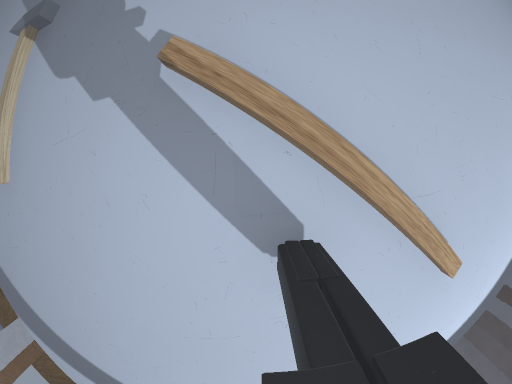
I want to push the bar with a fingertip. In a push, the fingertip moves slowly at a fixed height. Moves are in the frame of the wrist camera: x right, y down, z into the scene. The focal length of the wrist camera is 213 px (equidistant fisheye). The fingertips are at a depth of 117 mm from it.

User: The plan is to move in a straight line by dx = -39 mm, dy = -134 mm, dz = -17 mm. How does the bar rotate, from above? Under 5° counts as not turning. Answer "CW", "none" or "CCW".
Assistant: CW
